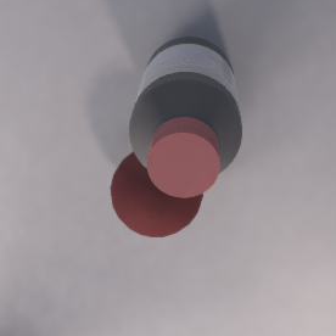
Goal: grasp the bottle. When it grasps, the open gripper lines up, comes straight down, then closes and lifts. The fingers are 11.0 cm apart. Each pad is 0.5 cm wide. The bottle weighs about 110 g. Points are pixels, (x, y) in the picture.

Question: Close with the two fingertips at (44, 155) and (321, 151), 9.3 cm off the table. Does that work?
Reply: Yes
